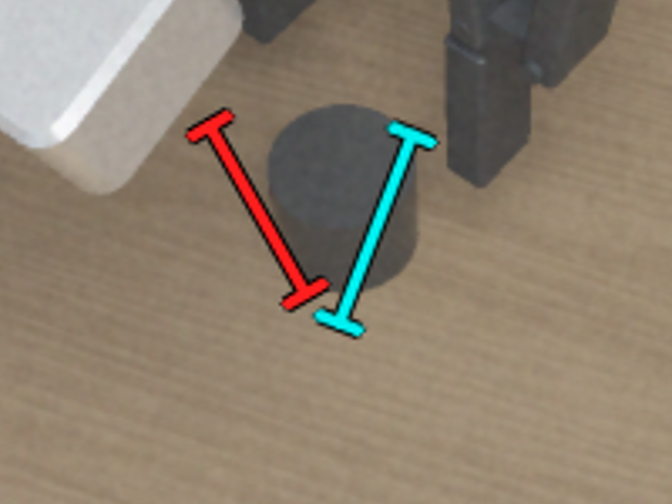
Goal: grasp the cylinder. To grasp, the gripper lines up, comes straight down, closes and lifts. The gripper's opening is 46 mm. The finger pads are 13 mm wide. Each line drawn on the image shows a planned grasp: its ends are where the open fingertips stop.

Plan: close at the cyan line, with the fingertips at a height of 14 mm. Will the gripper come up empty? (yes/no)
no
